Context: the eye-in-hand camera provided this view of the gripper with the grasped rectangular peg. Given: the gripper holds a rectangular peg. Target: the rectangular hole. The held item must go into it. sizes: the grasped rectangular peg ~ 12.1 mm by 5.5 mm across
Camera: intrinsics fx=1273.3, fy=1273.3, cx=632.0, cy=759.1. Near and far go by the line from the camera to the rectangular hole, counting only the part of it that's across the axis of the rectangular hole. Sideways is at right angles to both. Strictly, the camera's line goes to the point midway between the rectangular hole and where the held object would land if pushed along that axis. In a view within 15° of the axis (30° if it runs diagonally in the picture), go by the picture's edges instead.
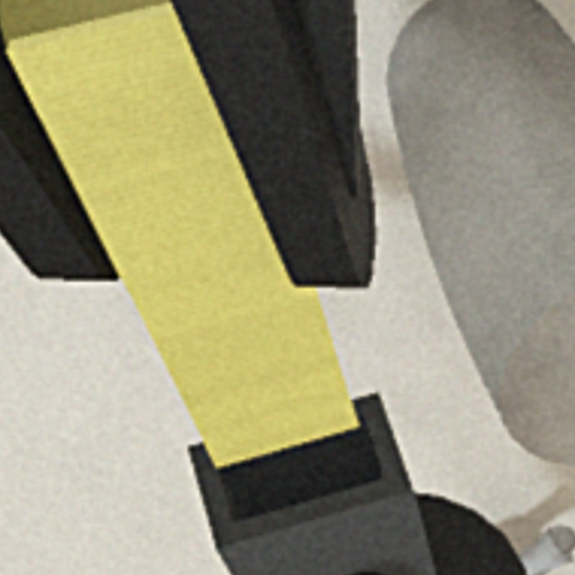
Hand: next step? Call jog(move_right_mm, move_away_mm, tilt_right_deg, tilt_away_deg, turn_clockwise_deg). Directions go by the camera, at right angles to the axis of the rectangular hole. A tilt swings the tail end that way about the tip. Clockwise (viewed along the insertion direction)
jog(0.0, 0.4, 0, 0, 0)

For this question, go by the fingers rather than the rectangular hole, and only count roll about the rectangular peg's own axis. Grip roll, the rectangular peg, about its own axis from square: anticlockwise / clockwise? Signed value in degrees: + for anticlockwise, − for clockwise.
21

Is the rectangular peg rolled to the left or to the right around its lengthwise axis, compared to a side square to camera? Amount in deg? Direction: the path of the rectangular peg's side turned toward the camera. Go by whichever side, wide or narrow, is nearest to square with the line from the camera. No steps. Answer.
left, 3 degrees

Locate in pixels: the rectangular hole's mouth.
(299, 468)

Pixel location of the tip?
(281, 423)

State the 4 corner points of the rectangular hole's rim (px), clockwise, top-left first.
(214, 457), (363, 415), (385, 478), (233, 523)

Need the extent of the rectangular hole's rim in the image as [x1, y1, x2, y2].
[214, 415, 385, 523]

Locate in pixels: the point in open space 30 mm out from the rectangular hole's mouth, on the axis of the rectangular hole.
(196, 210)

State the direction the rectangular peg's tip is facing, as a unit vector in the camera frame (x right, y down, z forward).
[-0.01, 0.37, 0.93]

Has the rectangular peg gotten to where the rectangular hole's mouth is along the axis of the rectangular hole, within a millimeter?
no

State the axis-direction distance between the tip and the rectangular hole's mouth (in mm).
7.0 mm

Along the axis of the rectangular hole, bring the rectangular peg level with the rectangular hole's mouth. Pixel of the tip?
(300, 471)

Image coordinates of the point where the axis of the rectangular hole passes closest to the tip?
(280, 419)
